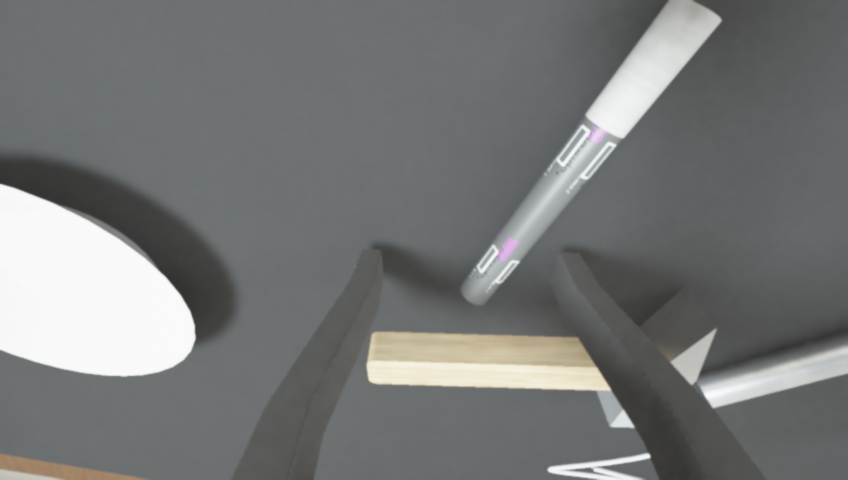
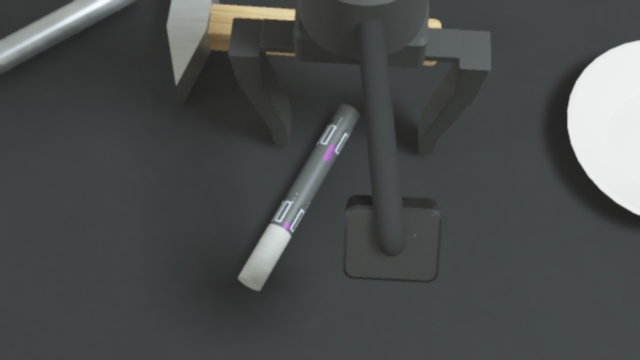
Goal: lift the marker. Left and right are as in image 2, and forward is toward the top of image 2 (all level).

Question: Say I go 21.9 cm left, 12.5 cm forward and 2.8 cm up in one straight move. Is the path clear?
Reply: No
